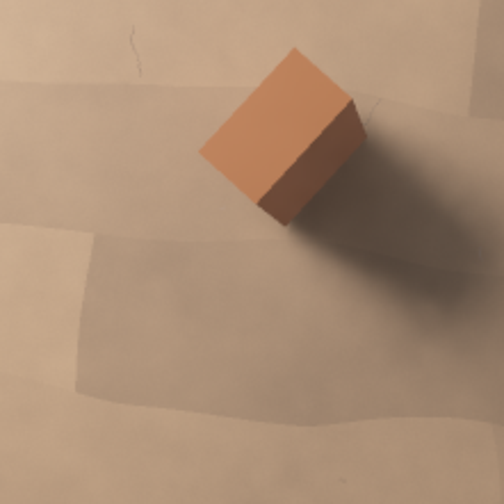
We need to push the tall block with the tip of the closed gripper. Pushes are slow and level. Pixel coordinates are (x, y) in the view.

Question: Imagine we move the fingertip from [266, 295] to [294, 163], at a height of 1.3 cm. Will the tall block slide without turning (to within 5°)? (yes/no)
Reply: yes

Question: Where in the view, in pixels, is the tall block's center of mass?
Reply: [289, 143]
